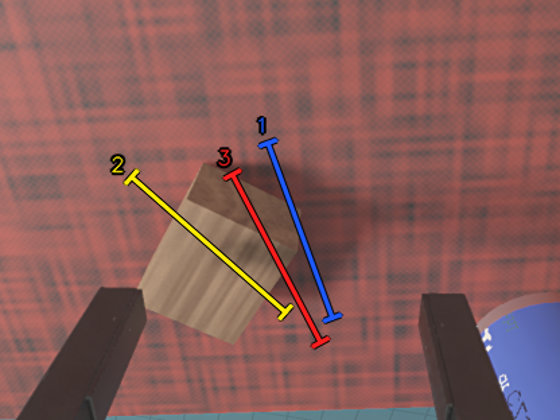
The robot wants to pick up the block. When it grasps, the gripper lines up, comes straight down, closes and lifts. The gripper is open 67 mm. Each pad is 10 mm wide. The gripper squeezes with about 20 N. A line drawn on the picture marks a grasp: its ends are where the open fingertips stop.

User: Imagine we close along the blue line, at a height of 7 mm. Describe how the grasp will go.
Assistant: A finger catches its edge, and pushes it aside.
